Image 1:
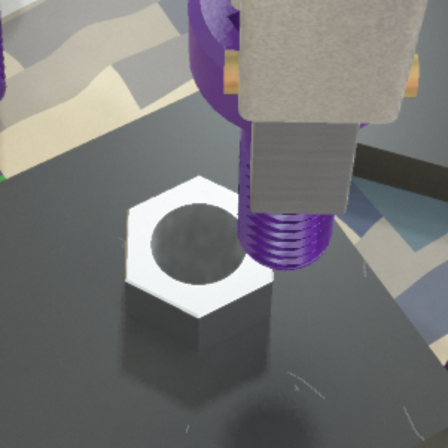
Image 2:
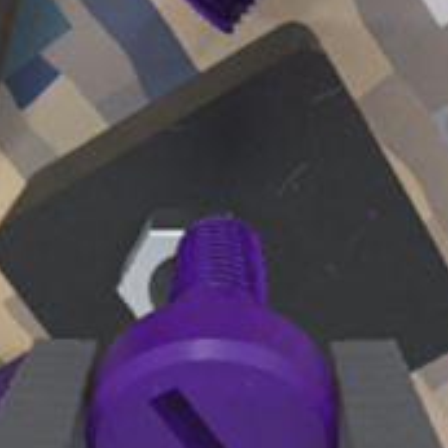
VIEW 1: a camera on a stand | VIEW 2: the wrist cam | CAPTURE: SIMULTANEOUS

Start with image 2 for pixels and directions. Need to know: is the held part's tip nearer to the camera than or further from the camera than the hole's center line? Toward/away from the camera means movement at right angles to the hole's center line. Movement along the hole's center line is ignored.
nearer

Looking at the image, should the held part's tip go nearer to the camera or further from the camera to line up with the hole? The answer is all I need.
further
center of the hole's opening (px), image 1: (198, 243)
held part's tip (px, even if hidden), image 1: (284, 232)
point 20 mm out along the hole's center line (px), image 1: (198, 177)
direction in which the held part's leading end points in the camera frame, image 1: [0.01, 0.51, 0.86]
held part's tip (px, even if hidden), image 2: (219, 254)
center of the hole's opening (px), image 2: (190, 290)
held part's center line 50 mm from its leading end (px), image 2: (212, 420)
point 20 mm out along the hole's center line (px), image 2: (184, 341)
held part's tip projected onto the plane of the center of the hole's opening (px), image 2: (220, 225)
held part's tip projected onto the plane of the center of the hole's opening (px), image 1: (280, 275)

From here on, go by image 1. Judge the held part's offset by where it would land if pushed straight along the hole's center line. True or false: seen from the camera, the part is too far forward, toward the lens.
True

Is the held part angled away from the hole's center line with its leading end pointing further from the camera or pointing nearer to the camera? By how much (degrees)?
0.0°
